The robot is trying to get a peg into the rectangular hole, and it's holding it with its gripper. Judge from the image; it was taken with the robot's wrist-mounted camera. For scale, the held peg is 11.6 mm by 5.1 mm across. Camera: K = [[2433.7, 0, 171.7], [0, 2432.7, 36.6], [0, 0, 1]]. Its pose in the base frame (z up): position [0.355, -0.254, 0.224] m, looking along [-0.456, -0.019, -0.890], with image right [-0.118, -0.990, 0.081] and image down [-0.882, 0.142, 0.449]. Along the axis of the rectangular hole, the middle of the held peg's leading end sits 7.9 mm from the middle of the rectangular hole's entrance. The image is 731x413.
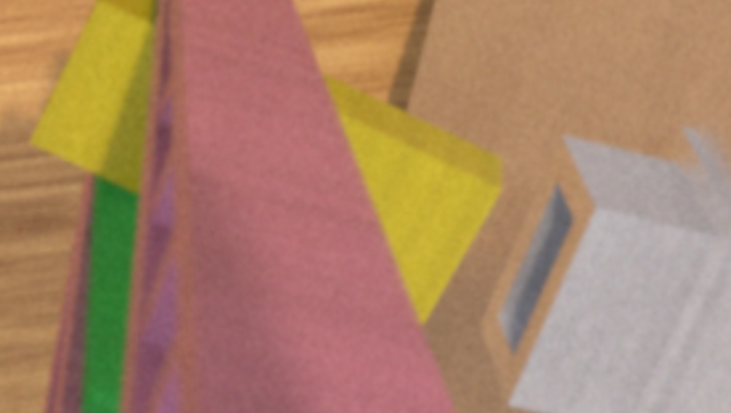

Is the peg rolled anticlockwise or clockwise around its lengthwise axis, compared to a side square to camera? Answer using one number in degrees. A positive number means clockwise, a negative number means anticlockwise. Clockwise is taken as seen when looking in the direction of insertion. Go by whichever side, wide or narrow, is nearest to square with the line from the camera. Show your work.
Across its tip, its midline runs from (423, 308) to (501, 173)
Square to the camera, that would run from (425, 319) to (498, 164)
So it's rolled about 25° clockwise
Final answer: 25
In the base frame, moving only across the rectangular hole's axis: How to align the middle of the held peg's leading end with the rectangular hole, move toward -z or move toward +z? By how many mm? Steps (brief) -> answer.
Move toward the bottom of the picture ≈ 0.7 mm, along [-0.81, 0.36, 0.47]
Move away from the viewer ≈ 6.0 mm, along [-0.43, 0.19, -0.88]
z: 0.7 × 0.47 + 6.0 × -0.88 = -5.0 mm
Final answer: -z, 5.0 mm
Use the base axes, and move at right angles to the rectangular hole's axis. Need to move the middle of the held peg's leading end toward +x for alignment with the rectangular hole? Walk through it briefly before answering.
Move toward the bottom of the picture ≈ 0.7 mm, along [-0.81, 0.36, 0.47]
Move away from the viewer ≈ 6.0 mm, along [-0.43, 0.19, -0.88]
x: 0.7 × -0.81 + 6.0 × -0.43 = -3.1 mm
Final answer: No
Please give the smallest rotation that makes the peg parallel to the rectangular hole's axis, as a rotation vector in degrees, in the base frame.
[11, -5, 7]
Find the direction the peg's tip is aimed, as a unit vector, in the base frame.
[-0.51, -0.83, 0.21]
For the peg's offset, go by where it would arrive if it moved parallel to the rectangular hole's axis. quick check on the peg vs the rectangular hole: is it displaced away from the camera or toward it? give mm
toward the camera, 6.0 mm
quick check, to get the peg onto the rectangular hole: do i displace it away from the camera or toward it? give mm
away from the camera, 6.0 mm
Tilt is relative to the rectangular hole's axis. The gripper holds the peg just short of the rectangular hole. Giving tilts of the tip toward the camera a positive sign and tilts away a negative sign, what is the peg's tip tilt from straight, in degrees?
+8°
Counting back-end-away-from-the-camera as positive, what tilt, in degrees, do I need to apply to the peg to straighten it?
-8 degrees
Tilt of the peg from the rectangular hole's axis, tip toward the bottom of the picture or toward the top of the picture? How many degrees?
Down, 12 degrees
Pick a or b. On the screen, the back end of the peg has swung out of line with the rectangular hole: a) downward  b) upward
b
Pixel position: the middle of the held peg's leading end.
(461, 241)
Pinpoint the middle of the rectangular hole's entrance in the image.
(535, 269)
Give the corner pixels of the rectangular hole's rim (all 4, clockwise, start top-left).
(557, 180), (574, 219), (513, 357), (498, 316)
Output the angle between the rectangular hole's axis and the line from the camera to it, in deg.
69 degrees
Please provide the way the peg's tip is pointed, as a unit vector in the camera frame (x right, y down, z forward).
[0.90, 0.43, 0.06]
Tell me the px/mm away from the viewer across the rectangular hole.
5.2
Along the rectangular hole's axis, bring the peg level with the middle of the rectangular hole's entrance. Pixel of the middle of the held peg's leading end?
(569, 266)
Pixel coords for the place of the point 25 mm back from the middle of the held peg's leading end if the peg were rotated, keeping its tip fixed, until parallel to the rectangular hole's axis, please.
(109, 159)
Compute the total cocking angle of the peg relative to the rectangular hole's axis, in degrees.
14 degrees
